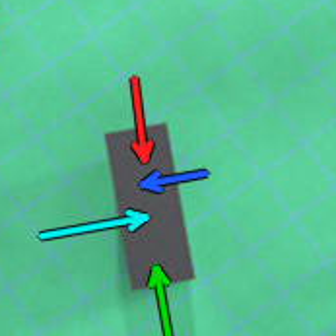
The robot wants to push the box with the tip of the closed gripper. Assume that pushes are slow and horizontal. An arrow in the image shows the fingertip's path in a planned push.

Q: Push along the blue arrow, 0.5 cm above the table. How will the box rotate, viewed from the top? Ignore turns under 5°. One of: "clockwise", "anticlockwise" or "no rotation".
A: anticlockwise

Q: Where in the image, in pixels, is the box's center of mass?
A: [150, 212]

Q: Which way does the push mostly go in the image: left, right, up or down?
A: left

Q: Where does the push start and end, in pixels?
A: From [205, 173] to [143, 184]
